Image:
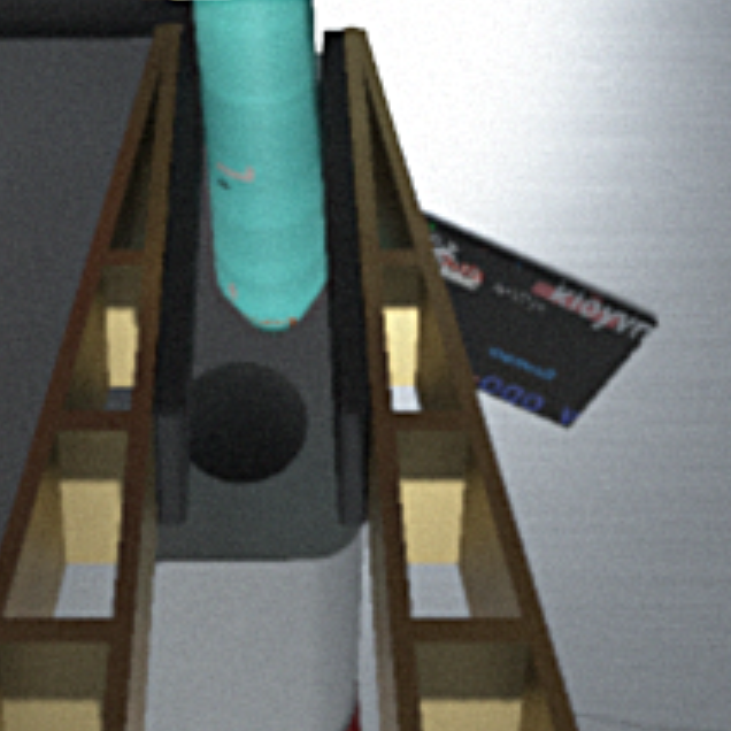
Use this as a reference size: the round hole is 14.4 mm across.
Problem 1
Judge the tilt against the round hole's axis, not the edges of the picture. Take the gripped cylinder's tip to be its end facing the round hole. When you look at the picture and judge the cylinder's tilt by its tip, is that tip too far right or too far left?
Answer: The tip is too far right.

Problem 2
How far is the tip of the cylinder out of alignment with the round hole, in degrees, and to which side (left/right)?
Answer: 3.5 degrees, right

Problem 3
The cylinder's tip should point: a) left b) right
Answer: a

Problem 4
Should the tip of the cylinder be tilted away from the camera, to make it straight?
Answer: No

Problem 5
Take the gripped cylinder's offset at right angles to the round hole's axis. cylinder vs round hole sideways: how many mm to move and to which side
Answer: 4 mm, left

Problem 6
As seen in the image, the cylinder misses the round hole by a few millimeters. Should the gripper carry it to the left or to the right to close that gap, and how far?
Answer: To the left, 4 mm

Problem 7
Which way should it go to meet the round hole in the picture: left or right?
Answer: Left

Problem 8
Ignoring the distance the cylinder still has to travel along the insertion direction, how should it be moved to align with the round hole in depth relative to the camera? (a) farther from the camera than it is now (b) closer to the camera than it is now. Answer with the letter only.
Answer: b

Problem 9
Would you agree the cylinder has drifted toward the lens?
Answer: No
